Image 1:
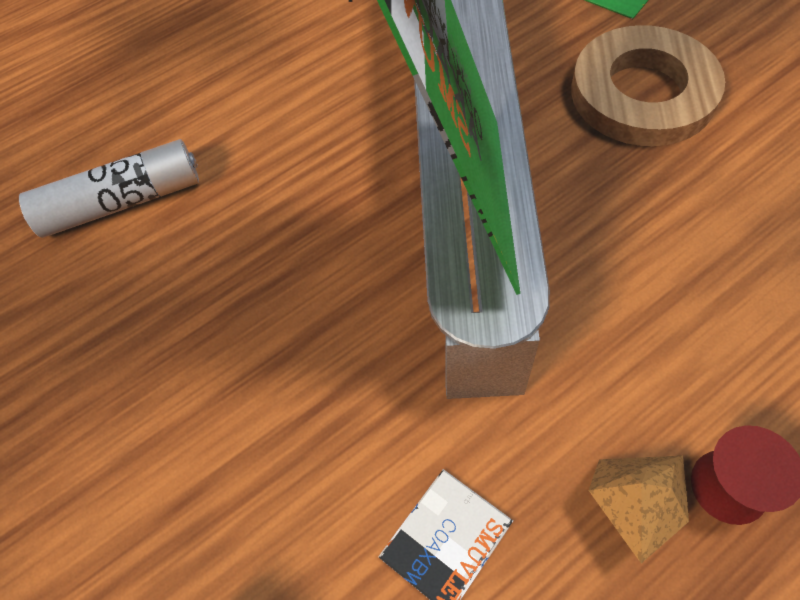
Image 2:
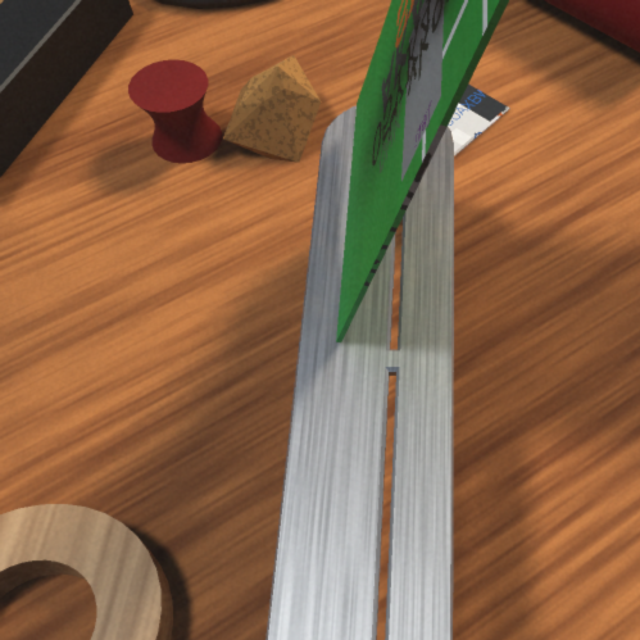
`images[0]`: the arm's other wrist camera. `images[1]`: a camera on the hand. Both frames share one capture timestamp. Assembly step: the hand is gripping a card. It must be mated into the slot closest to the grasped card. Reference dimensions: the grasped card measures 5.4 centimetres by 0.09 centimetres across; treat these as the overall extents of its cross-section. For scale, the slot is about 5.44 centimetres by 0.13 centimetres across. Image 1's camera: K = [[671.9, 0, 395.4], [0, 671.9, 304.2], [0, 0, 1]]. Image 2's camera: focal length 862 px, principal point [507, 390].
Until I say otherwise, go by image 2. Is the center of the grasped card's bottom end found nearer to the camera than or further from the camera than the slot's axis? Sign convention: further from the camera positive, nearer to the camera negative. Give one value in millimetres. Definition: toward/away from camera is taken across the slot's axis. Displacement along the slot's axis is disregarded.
+2

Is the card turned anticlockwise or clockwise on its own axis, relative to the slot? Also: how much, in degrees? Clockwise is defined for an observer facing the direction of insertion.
0°

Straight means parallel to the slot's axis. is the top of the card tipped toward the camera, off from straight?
yes

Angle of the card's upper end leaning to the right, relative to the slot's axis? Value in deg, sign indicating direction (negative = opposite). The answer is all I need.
+18

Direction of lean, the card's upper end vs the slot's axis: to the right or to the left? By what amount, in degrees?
Right, 18°

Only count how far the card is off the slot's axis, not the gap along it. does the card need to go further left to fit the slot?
no

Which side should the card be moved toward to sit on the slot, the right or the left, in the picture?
right

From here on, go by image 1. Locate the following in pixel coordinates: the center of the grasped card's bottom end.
[506, 200]

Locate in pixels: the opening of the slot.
[466, 209]

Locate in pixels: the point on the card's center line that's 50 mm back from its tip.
[430, 18]

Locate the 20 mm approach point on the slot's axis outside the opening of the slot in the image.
[469, 152]

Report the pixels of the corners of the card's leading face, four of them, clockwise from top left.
[494, 127], [497, 126], [520, 289], [516, 290]

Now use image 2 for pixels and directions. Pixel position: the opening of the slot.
[398, 229]

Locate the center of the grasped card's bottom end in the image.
[349, 215]

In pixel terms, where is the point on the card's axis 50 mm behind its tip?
[428, 14]

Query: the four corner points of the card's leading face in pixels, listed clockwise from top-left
[356, 108], [360, 110], [341, 336], [336, 335]

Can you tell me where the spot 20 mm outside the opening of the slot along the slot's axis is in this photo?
[391, 150]

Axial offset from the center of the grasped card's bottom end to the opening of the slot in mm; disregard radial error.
3 mm

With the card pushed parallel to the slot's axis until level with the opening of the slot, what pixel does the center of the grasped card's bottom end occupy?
[351, 226]

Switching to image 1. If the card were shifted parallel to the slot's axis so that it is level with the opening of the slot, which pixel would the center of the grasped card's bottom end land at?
[505, 208]

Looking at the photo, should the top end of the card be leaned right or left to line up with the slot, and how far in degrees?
Right, 20°

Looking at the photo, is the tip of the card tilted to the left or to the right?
To the right.
